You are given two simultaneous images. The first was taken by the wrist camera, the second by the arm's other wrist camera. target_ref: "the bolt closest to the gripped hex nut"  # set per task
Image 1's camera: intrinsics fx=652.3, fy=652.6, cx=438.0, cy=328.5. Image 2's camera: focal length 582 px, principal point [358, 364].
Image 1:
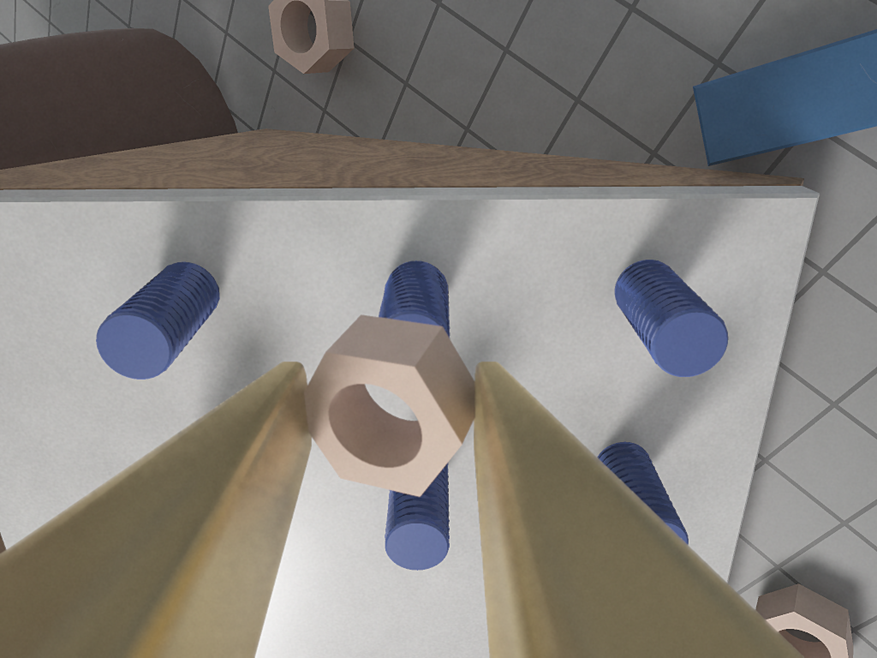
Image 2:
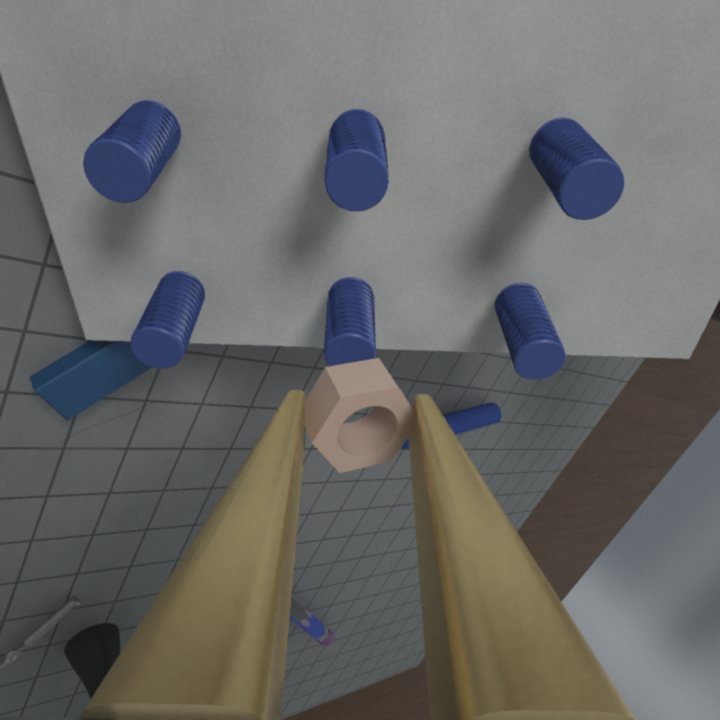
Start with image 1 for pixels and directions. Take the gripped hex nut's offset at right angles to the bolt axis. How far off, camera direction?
1.0 mm too close to the camera.
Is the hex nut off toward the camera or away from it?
toward
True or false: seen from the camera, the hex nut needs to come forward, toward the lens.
False
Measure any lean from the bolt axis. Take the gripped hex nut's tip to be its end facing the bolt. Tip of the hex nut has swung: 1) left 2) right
2
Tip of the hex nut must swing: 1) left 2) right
1
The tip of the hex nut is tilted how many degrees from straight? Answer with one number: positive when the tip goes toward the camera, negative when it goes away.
+7°
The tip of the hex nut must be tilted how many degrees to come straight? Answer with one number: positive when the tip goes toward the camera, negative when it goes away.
-7°
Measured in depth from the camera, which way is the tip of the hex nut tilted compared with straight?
Toward the camera
